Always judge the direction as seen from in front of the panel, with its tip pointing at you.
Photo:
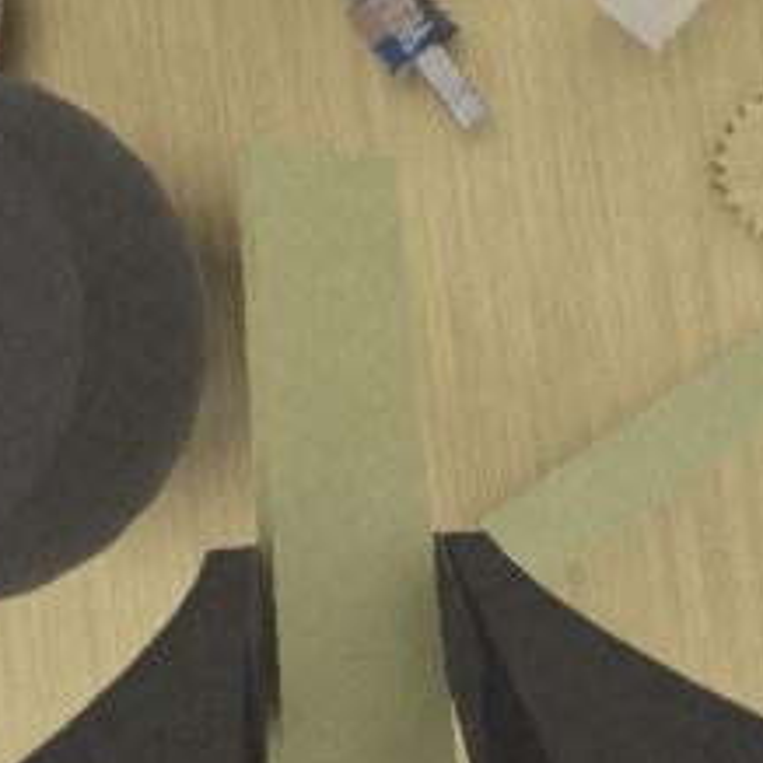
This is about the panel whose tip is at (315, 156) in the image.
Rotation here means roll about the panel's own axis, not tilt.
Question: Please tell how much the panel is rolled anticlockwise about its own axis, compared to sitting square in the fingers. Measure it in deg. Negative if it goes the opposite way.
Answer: 21
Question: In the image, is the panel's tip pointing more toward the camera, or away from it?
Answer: Away
